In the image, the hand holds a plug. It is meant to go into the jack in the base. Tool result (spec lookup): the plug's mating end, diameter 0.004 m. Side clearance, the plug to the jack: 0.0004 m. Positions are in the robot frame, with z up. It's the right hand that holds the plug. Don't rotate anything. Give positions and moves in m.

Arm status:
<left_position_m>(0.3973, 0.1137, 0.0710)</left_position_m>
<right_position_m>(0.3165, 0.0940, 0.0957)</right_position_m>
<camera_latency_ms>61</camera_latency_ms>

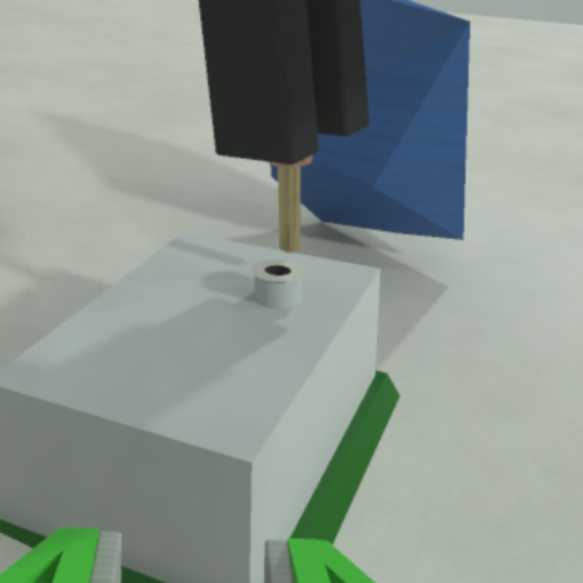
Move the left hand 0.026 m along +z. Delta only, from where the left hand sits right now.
(0.0000, 0.0000, 0.0260)
